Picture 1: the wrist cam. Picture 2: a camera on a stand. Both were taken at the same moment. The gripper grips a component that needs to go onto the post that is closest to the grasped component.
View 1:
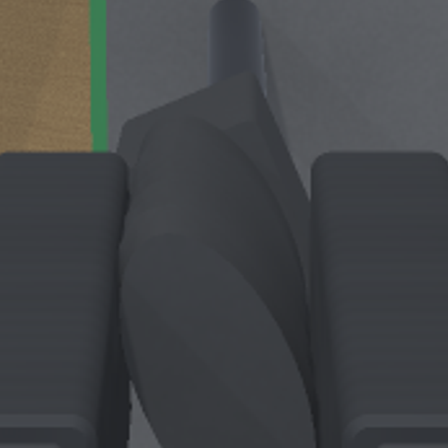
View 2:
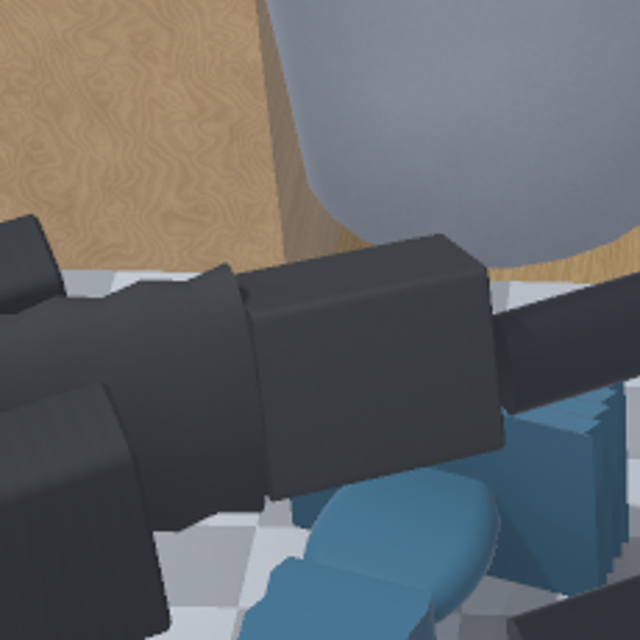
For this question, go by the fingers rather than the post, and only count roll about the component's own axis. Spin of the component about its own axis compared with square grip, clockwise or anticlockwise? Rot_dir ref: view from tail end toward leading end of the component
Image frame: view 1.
Anticlockwise
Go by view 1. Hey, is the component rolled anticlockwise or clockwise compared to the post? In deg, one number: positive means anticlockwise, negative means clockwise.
23
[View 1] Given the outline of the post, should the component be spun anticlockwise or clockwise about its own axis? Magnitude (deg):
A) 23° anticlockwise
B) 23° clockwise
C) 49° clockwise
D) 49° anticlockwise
B
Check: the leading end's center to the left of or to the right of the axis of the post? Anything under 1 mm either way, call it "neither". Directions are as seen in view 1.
Left
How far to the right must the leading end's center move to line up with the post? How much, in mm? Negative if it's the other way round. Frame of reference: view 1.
1.3
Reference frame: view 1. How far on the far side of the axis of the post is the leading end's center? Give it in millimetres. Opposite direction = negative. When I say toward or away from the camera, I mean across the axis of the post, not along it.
-2.9
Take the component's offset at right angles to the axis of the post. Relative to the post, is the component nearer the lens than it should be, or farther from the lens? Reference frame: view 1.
Nearer
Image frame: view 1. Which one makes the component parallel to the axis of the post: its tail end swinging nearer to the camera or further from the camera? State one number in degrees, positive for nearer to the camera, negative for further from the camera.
-5
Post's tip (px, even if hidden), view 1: (238, 205)
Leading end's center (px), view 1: (223, 183)
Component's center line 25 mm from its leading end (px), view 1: (221, 258)
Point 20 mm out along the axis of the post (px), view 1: (240, 288)
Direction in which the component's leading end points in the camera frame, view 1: [0.01, -0.14, 0.99]
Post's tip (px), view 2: (501, 365)
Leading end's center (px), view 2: (474, 339)
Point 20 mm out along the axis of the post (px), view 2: (290, 429)
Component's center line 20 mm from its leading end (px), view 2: (260, 385)
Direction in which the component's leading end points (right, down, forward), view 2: [0.90, -0.17, 0.40]
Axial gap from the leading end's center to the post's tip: 2.0 mm
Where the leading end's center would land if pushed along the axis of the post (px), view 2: (494, 333)
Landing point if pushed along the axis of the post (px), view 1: (223, 175)
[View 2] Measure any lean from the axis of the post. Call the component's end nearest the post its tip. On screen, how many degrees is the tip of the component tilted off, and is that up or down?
4°, down
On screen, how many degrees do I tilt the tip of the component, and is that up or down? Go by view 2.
4°, up
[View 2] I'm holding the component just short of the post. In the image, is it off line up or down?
up
